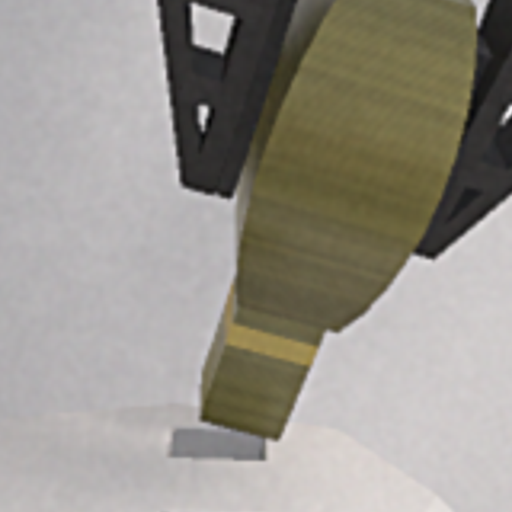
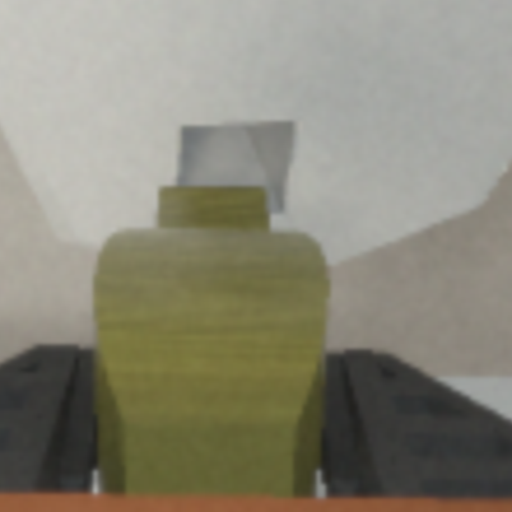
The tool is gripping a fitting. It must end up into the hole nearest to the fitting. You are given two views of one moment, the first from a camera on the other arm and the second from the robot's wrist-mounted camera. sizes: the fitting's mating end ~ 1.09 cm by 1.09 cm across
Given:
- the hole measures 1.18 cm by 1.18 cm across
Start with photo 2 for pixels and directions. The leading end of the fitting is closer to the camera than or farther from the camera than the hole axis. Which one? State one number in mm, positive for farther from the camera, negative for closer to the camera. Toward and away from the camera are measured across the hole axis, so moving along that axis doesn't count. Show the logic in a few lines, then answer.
Photo 2: leading end at [212, 233], hole at [234, 173]
Photo 1: leading end at [238, 409], hole at [217, 442]
Let g be the gap along the axis, d the offset away from photo 2's camera, and s the offset to the right in photo 2
s ≈ -4.4 mm
In photo 2 it looks 4.8 mm out along the axis: 0.64 g + 0.77 d + 0.02 s = 4.8
In photo 1 it looks 4.4 mm out along the axis: 0.94 g + 0.3 d - 0.13 s = 4.4
Solving: g = 2.8 mm, d = 4.0 mm
So: +4.0

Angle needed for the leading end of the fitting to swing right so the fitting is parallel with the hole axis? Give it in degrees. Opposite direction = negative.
-8

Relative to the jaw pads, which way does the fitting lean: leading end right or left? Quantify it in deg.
0°

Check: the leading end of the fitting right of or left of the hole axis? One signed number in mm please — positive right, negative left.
-4.4

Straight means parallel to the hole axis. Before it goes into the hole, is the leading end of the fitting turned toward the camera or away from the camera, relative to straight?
away
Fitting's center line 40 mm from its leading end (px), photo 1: [356, 100]
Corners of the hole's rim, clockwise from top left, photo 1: [174, 426], [262, 429], [265, 460], [169, 456]
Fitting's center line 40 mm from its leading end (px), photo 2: [209, 430]
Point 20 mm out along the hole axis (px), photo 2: [287, 301]
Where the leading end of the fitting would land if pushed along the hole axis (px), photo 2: [206, 217]
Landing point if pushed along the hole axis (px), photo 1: [237, 429]

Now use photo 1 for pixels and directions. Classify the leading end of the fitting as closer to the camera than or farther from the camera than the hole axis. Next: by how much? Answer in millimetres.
Farther, 5.4 mm

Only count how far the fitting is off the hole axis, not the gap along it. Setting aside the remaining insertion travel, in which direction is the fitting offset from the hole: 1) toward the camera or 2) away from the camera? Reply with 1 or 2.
2
